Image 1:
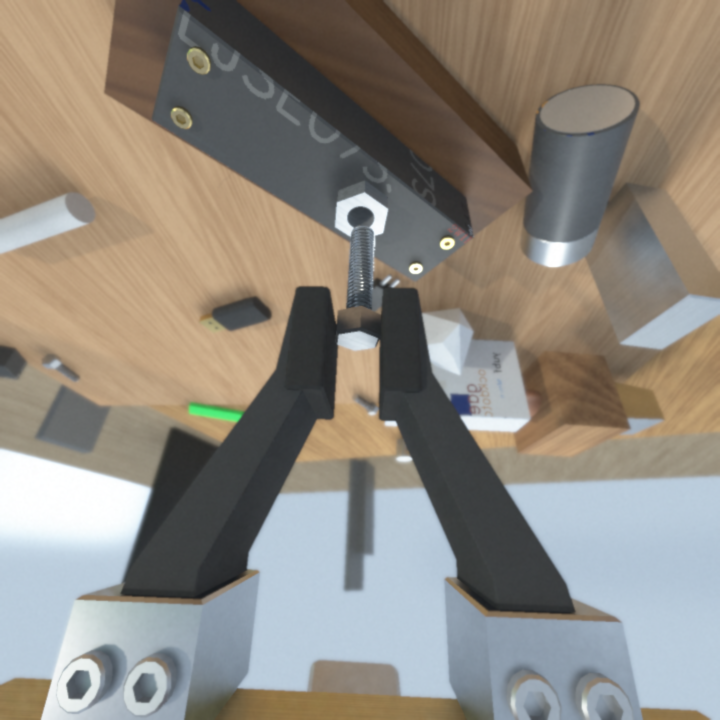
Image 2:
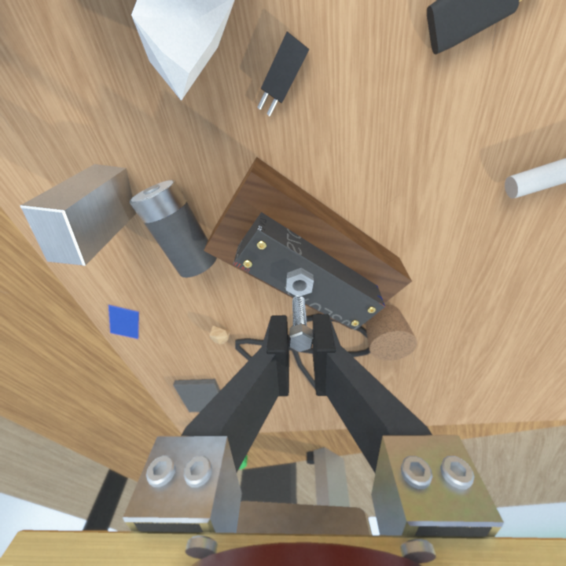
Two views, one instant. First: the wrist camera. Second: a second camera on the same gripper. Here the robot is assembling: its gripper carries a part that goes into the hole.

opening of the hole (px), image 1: (360, 218)
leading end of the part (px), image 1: (362, 233)
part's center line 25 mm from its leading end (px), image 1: (358, 322)
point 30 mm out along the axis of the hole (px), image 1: (356, 307)
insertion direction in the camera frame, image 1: [0.03, -0.86, 0.51]
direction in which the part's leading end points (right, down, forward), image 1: [0.04, -0.92, 0.40]
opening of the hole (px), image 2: (299, 285)
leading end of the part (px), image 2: (298, 300)
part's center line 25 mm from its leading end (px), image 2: (300, 335)
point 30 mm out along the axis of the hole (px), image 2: (301, 331)
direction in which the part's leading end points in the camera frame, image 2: [0.02, -0.52, 0.86]
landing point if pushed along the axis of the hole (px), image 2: (298, 289)
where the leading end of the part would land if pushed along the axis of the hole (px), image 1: (363, 211)
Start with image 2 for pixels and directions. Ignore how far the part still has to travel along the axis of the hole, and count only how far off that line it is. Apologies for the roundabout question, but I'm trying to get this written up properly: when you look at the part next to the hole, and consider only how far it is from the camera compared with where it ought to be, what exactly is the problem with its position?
It's too far from the camera
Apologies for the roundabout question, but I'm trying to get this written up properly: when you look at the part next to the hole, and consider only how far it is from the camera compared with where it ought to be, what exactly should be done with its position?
Move it closer to the camera
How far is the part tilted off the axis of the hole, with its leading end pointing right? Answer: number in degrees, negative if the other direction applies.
-1
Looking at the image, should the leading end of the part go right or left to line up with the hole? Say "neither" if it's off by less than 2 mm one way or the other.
neither
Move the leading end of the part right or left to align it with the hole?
right
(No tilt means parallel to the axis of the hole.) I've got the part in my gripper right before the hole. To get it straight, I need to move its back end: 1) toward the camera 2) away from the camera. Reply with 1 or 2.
2
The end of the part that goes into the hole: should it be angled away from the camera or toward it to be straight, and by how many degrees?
Toward the camera, 8°
